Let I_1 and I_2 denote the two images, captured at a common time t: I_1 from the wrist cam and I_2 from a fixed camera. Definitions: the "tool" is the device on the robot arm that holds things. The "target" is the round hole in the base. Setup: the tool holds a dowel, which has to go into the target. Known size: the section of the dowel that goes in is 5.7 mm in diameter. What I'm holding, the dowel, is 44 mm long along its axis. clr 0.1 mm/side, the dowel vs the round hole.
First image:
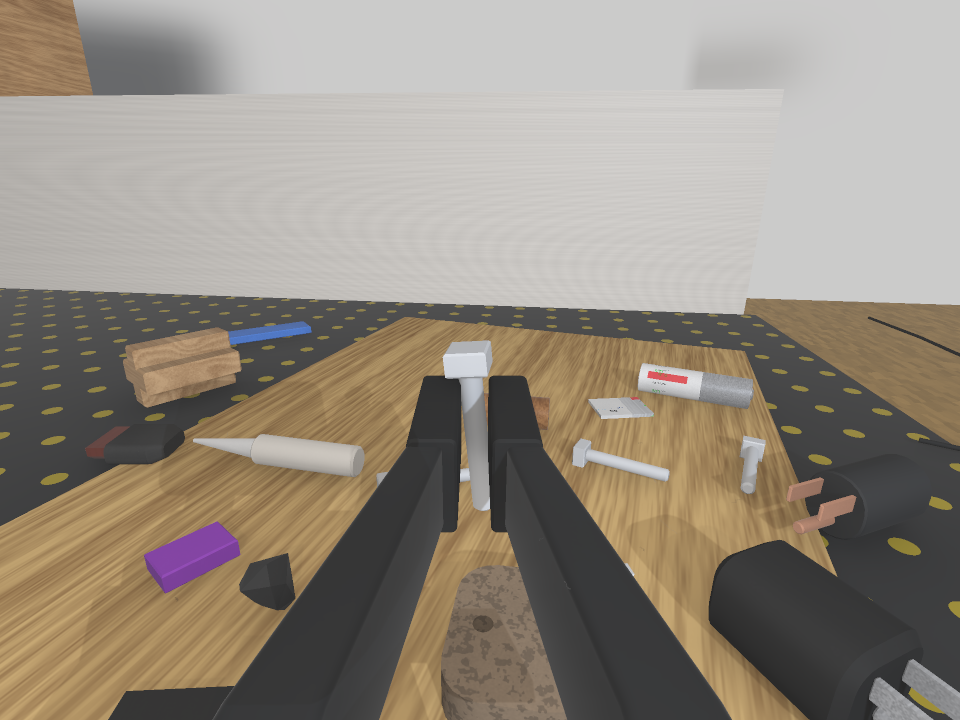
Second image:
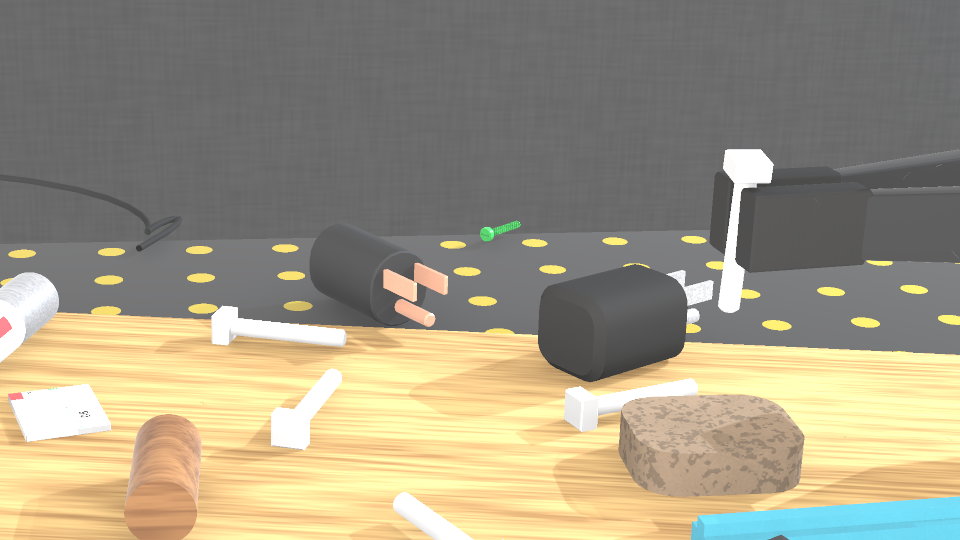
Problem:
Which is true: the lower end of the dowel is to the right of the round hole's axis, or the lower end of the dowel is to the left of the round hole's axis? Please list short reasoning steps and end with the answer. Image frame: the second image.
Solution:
Tip at [728, 309], round hole at [723, 437]
Gap along the axis ≈ 37.7 mm
Pushed straight in, it lands at [717, 438]
Its miss has a component of 5.9 px left
Scale that way ≈ 3.67 px/mm
Offset = 5.9 / 3.67 = 1.6 mm
Final answer: left
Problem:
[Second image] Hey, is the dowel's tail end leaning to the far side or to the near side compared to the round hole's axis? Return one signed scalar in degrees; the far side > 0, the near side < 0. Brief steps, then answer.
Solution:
If it were straight, the dowel would be seen about 71° from end-on
It's seen about 65° from end-on
Its tail end leans 71 - 65 = 6° to the near side, so its tip points to the far side
Final answer: -6
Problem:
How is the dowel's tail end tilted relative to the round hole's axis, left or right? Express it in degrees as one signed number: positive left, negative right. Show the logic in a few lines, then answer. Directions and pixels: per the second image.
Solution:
Tip at [728, 309]
30 mm back along its center line: [742, 206]
If it were straight, that would be at [737, 202]
The difference has a component of 5.1 px right
At about 3.87 px/mm, that's 5.1 / 3.87 = 1.3 mm
Its tail end leans asin(1.3 / 30) = 2° that way, so its tip points left
Final answer: -2
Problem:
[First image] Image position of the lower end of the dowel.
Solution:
[484, 506]
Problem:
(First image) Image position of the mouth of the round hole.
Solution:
[483, 623]
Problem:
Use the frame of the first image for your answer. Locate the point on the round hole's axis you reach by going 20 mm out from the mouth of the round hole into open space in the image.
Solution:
[483, 566]
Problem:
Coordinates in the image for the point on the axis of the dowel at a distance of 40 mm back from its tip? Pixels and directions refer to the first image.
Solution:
[468, 363]
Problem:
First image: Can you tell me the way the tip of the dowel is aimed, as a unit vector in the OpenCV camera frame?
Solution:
[0.09, 0.94, 0.33]
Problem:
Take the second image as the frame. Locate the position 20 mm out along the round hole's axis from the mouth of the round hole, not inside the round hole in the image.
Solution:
[729, 370]
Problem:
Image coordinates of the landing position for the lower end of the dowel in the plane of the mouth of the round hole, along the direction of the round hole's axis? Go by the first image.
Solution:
[482, 618]
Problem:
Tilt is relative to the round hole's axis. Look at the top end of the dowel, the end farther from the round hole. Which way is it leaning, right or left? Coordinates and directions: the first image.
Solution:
Left
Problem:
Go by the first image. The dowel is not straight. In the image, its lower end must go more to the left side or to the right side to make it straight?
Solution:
left
